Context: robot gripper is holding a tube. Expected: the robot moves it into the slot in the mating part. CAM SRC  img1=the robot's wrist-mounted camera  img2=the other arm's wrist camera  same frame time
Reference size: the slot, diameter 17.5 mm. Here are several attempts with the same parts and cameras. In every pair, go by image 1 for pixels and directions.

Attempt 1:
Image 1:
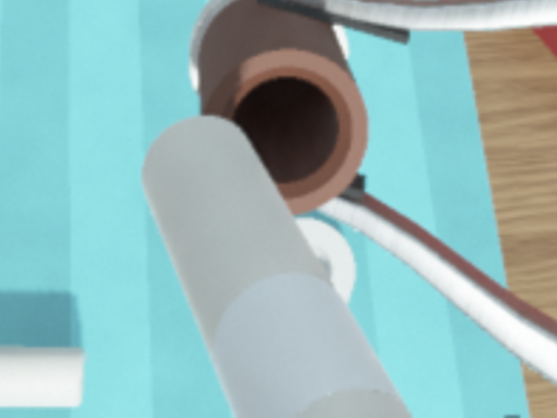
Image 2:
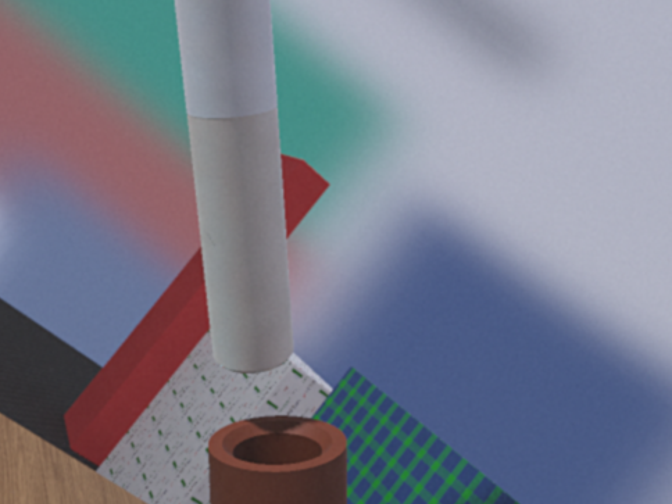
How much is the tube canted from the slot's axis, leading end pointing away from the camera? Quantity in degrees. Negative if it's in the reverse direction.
-7.3
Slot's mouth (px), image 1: [285, 133]
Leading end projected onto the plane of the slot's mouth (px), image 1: [196, 140]

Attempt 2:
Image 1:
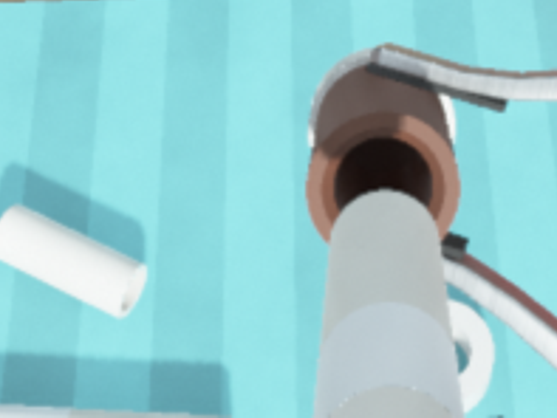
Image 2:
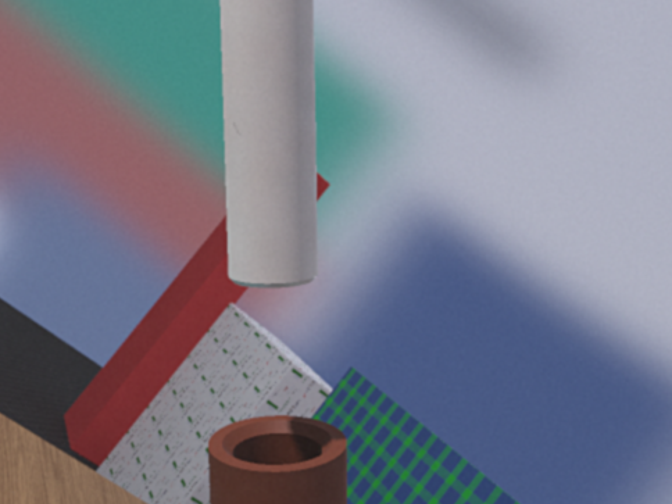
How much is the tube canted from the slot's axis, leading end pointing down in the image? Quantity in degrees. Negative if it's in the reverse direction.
0.0
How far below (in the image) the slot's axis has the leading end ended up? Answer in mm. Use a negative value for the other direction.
0.0
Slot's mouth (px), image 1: [383, 189]
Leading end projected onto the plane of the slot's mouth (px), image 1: [383, 189]
